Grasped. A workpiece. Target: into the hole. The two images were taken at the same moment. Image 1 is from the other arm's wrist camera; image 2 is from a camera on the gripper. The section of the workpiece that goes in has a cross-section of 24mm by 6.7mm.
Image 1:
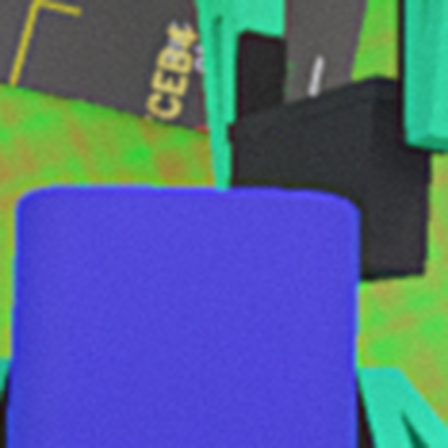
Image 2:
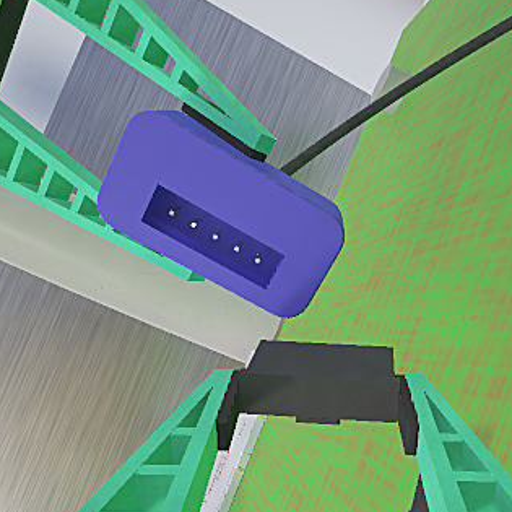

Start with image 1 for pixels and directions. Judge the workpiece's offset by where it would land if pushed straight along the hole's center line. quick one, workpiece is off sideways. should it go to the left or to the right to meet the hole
to the left

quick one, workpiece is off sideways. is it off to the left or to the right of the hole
to the right

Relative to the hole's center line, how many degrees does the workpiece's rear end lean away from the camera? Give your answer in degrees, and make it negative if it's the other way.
-4

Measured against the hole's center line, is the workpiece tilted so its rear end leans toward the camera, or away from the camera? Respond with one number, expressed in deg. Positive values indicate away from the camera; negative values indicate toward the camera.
-4

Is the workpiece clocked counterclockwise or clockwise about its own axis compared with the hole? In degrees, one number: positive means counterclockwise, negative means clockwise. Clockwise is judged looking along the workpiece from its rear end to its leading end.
+28

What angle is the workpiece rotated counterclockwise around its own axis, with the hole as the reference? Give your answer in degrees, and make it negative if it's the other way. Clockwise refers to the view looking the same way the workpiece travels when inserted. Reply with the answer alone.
+28

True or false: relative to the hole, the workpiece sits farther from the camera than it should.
True

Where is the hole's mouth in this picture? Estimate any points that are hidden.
[233, 256]

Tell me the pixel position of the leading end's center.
[318, 282]

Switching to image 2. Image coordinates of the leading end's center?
[326, 359]

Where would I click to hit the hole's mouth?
[213, 238]

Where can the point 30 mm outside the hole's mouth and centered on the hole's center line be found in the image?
[175, 283]

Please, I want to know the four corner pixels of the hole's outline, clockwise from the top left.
[157, 183], [285, 255], [266, 290], [140, 221]

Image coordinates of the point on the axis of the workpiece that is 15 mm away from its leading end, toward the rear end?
[319, 394]

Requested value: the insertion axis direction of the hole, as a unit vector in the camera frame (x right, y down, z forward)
[-0.01, -0.39, 0.92]

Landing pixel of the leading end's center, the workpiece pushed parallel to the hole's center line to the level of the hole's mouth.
[326, 353]

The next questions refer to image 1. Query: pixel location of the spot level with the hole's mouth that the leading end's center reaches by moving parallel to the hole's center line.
[317, 319]

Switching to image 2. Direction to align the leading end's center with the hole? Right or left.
left

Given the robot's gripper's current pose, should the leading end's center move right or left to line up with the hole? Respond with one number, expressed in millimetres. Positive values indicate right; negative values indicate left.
-25.1
